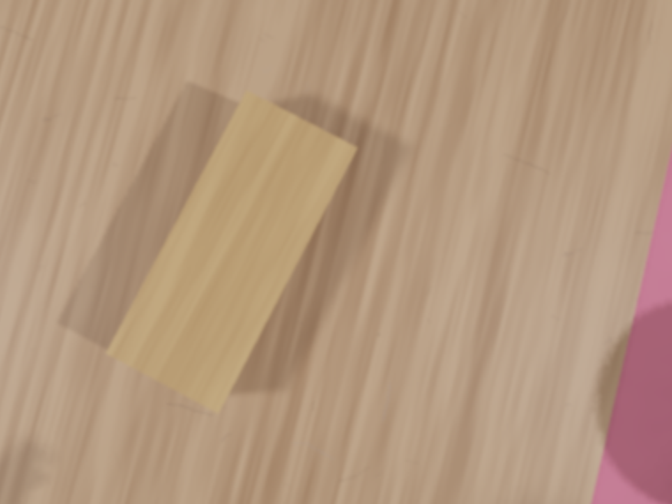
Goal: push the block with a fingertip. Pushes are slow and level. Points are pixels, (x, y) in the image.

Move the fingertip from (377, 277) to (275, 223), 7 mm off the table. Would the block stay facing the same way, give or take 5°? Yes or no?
No
